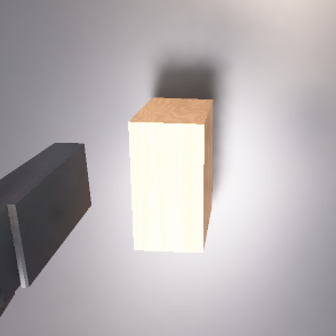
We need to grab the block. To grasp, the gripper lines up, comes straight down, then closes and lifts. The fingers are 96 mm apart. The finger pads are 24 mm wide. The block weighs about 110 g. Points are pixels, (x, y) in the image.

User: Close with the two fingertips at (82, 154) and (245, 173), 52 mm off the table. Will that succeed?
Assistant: No.
